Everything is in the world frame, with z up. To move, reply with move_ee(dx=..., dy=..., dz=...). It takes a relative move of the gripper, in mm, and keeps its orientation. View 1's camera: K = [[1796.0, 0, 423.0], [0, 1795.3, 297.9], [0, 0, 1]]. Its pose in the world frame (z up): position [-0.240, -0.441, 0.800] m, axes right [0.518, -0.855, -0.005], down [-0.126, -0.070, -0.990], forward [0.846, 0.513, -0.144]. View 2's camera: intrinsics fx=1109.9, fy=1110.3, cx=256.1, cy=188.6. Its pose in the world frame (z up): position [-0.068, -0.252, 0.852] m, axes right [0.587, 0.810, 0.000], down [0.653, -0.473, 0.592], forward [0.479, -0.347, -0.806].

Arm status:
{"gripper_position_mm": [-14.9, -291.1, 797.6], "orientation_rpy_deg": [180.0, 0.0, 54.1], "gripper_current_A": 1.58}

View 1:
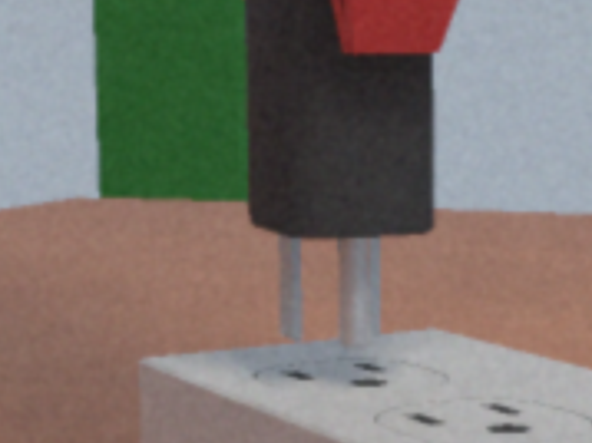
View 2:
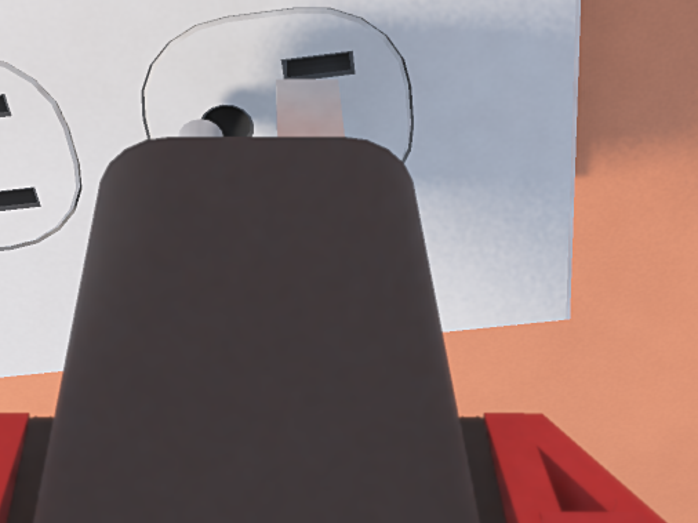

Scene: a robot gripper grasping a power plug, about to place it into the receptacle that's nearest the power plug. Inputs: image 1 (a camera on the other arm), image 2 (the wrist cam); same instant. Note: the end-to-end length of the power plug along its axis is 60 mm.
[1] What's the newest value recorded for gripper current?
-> 1.58 A
